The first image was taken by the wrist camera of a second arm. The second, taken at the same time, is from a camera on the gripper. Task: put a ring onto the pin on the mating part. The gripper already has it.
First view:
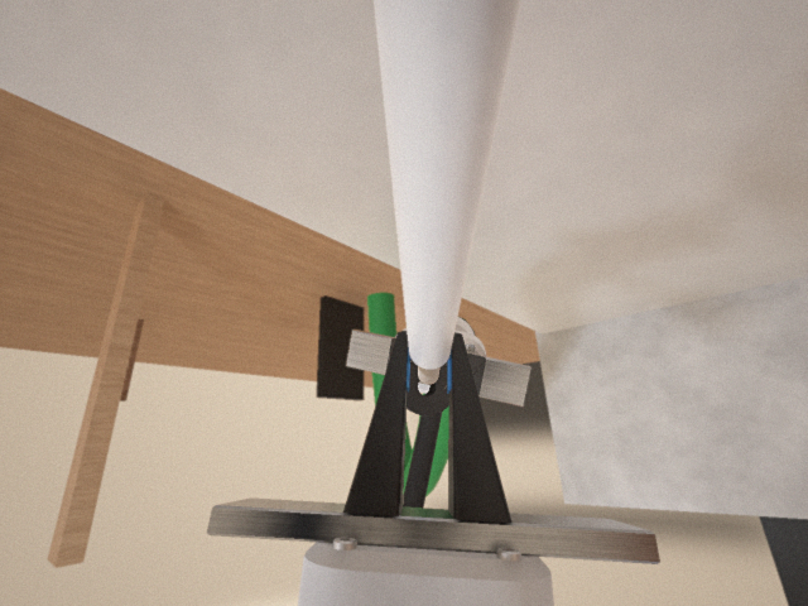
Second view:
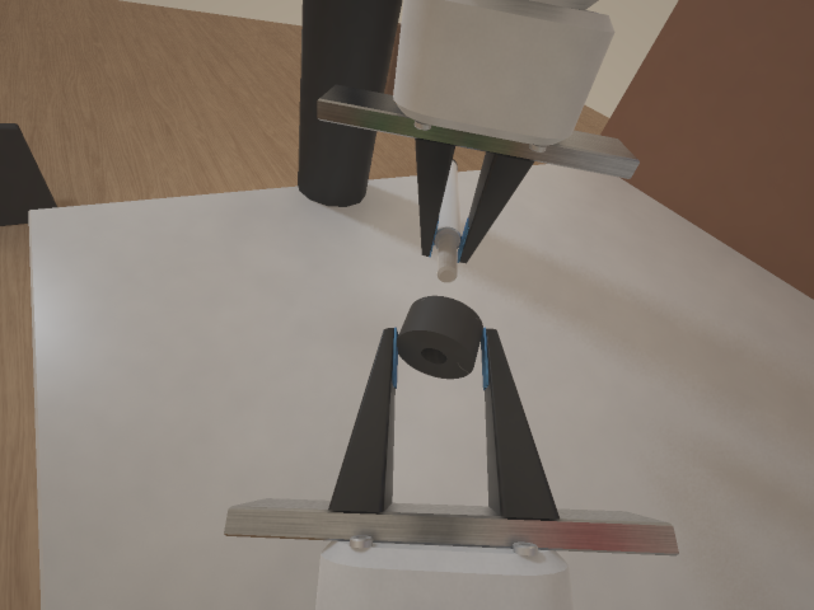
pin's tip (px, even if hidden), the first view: [428, 375]
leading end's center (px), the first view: [427, 386]
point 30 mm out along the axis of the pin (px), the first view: [427, 394]
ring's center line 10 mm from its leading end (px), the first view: [422, 386]
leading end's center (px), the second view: [445, 321]
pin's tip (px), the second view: [447, 276]
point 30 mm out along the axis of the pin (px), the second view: [447, 334]
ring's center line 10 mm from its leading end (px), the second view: [436, 347]
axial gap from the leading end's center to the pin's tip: 22.5 mm
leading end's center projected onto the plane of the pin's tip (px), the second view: [445, 280]
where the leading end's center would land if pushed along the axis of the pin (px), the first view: [428, 370]

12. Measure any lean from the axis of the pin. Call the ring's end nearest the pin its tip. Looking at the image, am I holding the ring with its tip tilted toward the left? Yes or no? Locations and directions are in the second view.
No

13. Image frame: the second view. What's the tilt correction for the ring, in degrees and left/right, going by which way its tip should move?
14° left

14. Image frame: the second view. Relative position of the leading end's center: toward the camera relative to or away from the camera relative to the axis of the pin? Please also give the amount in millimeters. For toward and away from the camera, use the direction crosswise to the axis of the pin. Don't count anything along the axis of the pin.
away, 1.6 mm

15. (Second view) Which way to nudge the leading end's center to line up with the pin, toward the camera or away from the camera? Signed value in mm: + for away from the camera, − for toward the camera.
-1.6

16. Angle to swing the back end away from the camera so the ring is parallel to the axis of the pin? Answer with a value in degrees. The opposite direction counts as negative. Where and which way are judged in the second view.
-11

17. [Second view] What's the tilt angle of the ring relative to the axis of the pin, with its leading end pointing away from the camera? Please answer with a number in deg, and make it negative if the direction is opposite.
-11

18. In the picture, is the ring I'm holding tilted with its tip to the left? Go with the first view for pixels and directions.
No

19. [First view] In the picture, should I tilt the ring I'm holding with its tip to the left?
Yes

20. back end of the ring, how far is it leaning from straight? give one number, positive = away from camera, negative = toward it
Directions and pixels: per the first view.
+14°
